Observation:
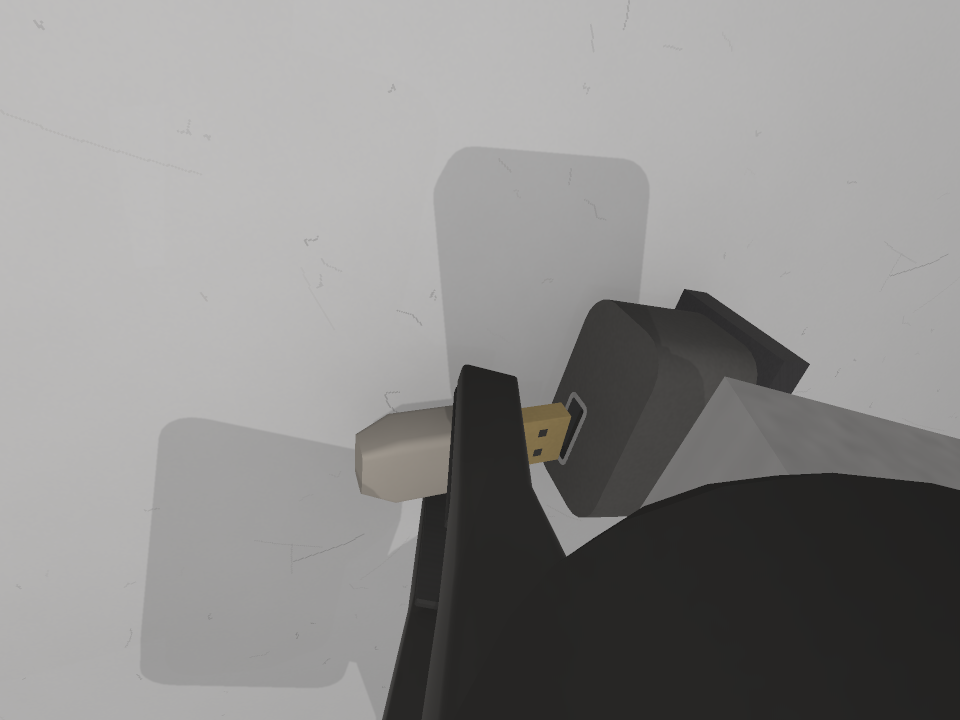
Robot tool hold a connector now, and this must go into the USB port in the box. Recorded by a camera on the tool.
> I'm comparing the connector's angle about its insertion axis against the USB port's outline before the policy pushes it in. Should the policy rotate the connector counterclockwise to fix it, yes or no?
Yes.
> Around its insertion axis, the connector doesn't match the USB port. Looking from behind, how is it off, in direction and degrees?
Clockwise by 4°
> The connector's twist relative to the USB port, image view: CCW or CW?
CW
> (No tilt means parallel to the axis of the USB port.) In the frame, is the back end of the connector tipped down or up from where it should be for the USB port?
down
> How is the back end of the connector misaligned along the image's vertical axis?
Tilted down
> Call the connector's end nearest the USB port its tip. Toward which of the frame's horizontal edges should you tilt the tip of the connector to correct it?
Toward the bottom edge
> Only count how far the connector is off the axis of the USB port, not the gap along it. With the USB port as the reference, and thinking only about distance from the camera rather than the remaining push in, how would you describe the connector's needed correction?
Closer to the camera
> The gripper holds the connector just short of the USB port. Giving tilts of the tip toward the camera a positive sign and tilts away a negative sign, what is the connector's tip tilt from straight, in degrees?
+2°
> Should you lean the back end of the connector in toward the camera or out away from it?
toward
